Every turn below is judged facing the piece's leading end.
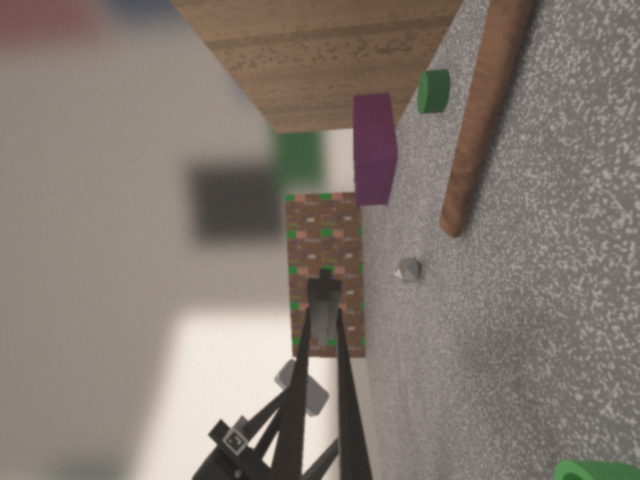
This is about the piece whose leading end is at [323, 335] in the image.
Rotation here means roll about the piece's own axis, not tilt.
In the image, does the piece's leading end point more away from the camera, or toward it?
away
